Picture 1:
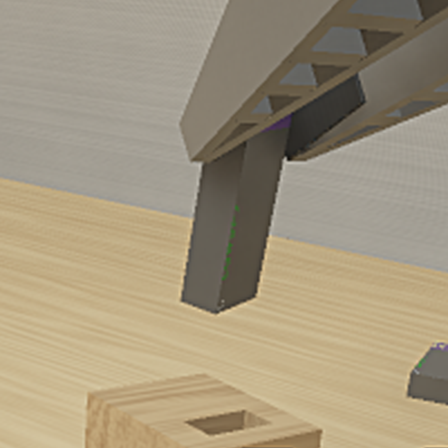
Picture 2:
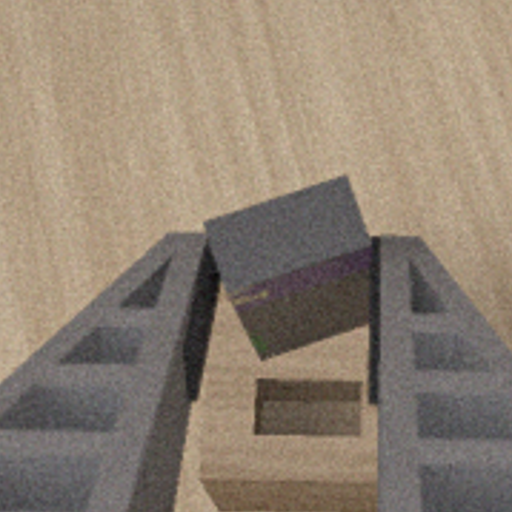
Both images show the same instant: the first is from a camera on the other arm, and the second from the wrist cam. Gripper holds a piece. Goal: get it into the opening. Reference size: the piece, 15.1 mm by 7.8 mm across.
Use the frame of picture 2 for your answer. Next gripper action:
Tilt the piece's upper end 7° away from the camera, pivoting on its leading end. Twist it 20° clockwise, as seen from its upper end. Shift the piece 1 mm left and 7 mm toward the camera. Then guide it straight in.
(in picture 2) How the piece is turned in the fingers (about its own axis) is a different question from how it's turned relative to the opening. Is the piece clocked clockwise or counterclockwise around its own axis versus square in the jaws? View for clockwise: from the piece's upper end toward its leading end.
counterclockwise
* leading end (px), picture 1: (218, 299)
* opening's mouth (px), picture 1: (228, 422)
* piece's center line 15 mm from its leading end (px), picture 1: (233, 221)
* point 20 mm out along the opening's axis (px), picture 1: (239, 321)
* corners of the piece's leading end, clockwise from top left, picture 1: (180, 301), (221, 285), (256, 298), (215, 315)
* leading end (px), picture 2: (306, 315)
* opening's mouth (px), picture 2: (308, 407)
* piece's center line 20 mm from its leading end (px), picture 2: (298, 281)
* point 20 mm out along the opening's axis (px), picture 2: (302, 370)
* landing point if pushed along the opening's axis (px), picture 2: (312, 362)
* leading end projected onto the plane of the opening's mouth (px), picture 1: (207, 411)
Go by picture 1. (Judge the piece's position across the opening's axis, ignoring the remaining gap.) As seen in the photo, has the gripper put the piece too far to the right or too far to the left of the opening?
It has put it too far to the left.
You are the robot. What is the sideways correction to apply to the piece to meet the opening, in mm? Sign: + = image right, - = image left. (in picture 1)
+4 mm
